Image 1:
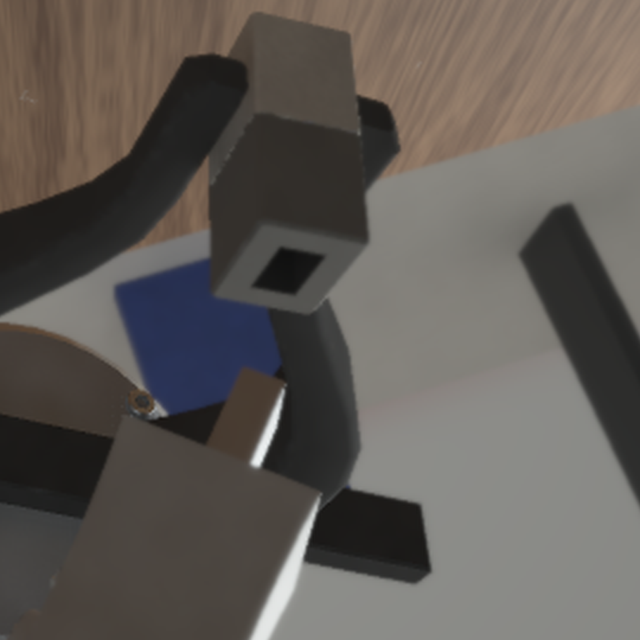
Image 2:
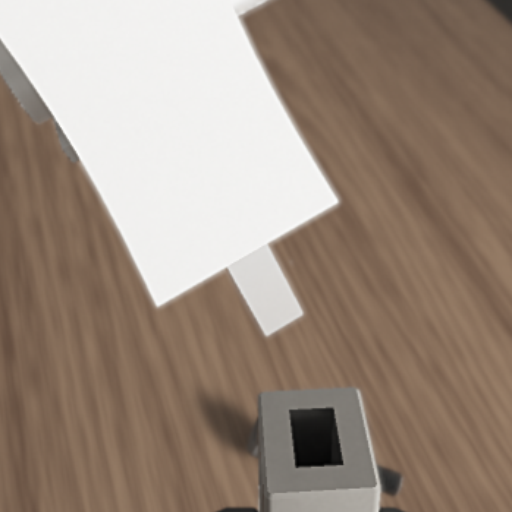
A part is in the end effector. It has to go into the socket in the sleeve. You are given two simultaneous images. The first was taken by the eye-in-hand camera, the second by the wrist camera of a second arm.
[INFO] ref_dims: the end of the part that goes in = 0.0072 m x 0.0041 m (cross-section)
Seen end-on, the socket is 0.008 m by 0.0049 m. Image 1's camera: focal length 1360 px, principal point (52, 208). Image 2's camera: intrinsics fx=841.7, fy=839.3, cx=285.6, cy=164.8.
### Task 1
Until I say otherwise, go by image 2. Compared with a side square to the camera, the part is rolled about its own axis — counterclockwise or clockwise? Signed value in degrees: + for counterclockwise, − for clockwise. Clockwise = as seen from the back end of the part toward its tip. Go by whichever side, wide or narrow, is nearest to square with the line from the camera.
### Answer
2
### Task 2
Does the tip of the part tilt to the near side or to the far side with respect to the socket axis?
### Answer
far side
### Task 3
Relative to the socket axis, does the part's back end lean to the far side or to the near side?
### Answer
near side
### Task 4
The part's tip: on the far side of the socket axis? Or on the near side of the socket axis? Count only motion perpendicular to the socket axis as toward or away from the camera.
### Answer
far side
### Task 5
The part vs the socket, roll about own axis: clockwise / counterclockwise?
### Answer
counterclockwise
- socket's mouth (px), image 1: (287, 271)
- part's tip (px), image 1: (260, 395)
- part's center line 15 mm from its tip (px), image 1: (201, 529)
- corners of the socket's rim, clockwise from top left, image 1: (280, 246), (327, 255), (295, 295), (250, 287)
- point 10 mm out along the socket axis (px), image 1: (292, 359)
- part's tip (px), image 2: (273, 307)
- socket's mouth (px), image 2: (315, 436)
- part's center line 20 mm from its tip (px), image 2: (184, 143)
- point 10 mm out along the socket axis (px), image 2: (317, 364)
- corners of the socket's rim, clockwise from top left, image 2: (288, 409), (333, 407), (343, 465), (295, 467)
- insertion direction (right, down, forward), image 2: [-0.01, 0.88, 0.48]
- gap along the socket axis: 16 mm
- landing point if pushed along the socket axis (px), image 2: (273, 423)
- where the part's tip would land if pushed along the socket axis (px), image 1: (255, 252)
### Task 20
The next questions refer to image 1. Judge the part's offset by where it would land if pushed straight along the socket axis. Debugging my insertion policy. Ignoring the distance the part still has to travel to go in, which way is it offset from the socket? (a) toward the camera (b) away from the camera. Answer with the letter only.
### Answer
a
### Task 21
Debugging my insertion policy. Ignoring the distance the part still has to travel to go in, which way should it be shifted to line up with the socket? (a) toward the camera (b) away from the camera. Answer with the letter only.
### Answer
b
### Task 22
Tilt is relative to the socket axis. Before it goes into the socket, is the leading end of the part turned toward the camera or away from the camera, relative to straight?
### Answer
away
